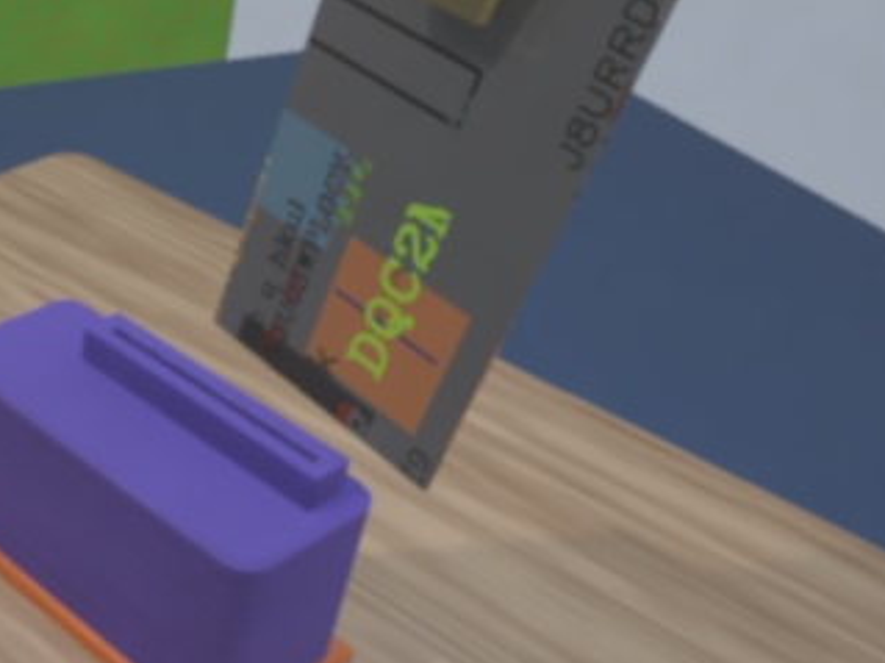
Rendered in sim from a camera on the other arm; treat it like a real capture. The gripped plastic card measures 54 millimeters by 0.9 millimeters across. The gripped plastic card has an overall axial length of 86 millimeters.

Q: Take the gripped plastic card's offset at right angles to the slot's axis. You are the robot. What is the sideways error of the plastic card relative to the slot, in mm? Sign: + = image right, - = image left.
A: +19 mm
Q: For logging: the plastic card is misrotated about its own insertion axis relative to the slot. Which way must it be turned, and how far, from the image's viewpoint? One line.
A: counterclockwise 4 degrees
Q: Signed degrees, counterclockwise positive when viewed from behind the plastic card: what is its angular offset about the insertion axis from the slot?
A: -4
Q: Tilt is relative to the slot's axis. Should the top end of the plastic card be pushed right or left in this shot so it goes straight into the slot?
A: Left.
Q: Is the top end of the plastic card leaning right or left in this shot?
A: Right.
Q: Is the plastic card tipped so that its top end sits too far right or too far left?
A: right
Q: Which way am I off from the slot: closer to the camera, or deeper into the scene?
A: Closer to the camera.
